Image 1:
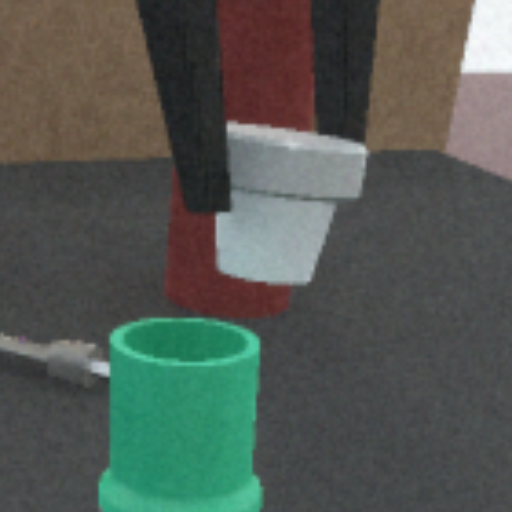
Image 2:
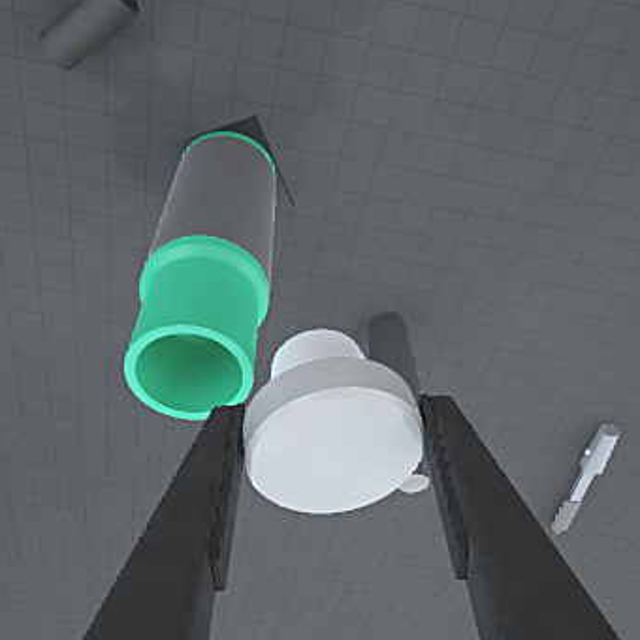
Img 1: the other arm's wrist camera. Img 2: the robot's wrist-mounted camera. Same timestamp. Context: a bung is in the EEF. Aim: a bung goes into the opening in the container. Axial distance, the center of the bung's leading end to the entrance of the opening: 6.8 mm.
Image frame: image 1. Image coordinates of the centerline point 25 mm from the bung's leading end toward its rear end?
(280, 153)
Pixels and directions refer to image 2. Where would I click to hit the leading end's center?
(317, 365)
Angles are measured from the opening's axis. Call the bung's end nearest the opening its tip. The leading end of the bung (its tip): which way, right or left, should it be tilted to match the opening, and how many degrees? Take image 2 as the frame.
Right, 7.1°
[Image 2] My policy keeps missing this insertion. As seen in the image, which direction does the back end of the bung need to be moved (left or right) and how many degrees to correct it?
Left, 7.1 degrees
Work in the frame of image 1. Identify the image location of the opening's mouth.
(185, 340)
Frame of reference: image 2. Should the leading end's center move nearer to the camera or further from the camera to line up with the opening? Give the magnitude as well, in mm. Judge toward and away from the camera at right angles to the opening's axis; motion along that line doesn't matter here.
further, 12.5 mm
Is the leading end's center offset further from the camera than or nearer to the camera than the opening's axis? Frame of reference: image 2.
nearer
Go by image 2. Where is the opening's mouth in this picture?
(189, 375)
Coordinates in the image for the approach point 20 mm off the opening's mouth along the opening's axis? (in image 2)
(177, 435)
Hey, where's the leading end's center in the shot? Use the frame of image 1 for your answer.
(264, 273)
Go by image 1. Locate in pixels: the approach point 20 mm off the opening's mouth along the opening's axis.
(188, 241)
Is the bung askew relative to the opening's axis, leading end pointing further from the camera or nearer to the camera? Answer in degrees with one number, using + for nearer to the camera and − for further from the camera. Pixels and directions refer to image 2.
-1.7
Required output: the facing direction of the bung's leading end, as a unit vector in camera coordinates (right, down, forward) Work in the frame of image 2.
[-0.16, -0.63, 0.76]
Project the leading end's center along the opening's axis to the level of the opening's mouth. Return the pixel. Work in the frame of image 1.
(262, 304)
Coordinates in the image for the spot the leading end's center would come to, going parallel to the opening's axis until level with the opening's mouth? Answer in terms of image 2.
(316, 346)
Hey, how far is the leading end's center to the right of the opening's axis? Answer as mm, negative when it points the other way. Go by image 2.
29.8
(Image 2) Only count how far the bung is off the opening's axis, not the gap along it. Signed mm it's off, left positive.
-29.8 mm
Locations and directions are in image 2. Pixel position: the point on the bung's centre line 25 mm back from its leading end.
(334, 444)
